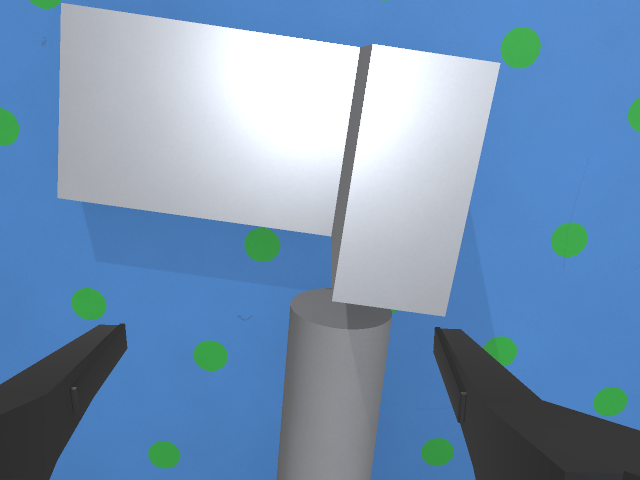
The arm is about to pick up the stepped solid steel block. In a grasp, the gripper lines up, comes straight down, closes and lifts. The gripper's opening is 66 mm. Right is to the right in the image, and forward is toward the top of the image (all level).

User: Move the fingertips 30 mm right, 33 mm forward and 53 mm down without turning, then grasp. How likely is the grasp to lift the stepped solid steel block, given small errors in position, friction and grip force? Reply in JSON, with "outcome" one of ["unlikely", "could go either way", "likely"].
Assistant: {"outcome": "likely"}

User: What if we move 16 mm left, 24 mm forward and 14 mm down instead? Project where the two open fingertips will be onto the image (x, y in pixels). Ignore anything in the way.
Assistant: [66, 213] and [358, 215]

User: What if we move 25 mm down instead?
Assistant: [157, 292] and [416, 295]

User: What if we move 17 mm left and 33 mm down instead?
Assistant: [100, 281] and [347, 283]

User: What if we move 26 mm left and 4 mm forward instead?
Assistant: [5, 316] and [314, 319]

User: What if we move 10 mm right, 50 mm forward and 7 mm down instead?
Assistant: [161, 95] and [489, 97]

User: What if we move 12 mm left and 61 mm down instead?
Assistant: [151, 249] and [363, 251]

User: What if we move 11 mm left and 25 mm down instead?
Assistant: [112, 292] and [372, 295]
